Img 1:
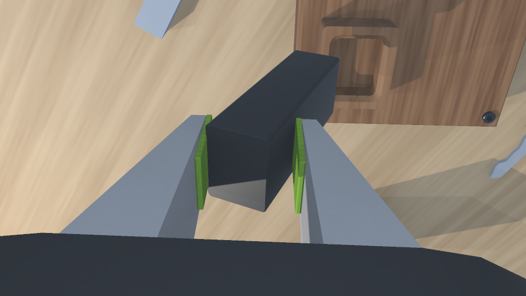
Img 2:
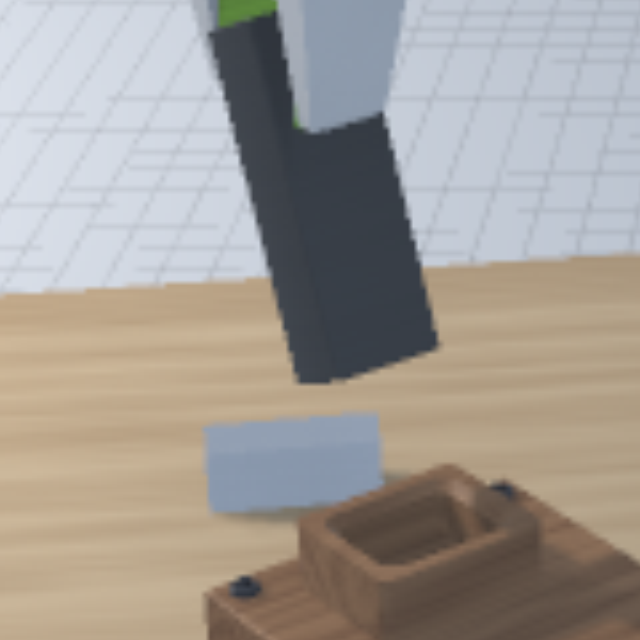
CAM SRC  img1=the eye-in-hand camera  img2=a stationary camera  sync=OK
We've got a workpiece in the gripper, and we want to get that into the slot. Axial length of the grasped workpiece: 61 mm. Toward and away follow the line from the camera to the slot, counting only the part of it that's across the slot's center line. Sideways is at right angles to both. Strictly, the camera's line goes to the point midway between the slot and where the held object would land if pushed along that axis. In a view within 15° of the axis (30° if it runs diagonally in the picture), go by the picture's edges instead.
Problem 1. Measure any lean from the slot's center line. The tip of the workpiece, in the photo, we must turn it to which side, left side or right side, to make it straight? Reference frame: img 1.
left
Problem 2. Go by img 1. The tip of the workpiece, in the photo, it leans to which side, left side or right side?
right
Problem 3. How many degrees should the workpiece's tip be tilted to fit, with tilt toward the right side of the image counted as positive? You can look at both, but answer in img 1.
-21°
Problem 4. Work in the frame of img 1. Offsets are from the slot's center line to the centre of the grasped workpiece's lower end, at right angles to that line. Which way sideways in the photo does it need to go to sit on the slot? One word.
right
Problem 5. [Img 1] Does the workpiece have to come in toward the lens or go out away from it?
out
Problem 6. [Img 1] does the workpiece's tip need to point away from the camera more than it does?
no
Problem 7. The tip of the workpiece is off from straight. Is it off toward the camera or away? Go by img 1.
away
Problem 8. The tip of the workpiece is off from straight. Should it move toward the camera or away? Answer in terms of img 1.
toward
